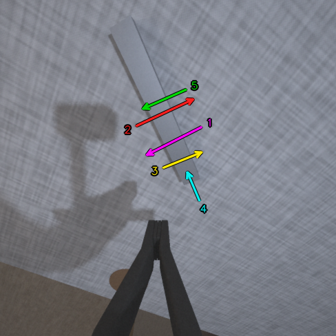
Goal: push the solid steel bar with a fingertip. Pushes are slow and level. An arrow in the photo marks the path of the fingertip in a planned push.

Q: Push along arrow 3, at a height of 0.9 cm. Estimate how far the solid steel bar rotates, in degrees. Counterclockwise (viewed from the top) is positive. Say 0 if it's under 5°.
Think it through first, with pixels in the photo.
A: The push goes from [163, 167] to [201, 152].
In the photo, it goes mostly right.
The center of mass is at [162, 115].
The push's line passes below the center of mass.
Pushing right, below the center of mass, turns it counterclockwise.
Answer: 25
